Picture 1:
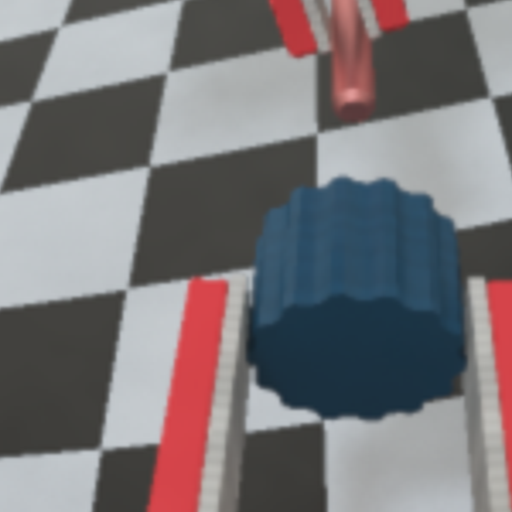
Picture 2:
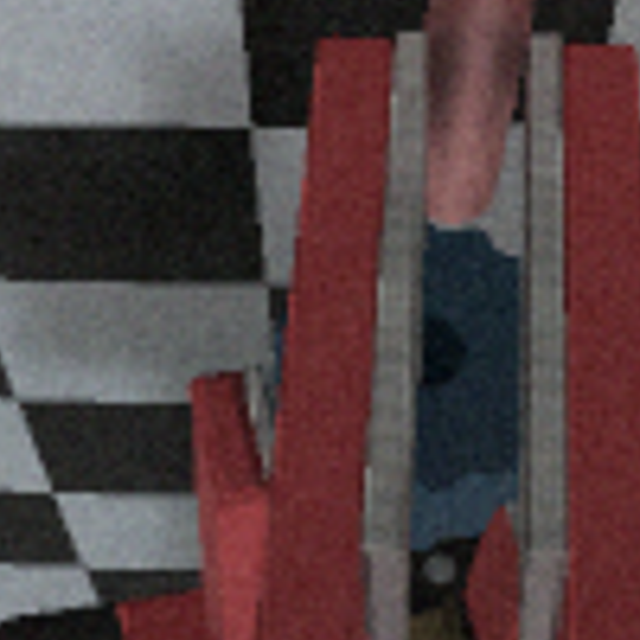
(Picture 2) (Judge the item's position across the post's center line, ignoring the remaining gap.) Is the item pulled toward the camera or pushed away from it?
pulled
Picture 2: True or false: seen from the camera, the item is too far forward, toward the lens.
True
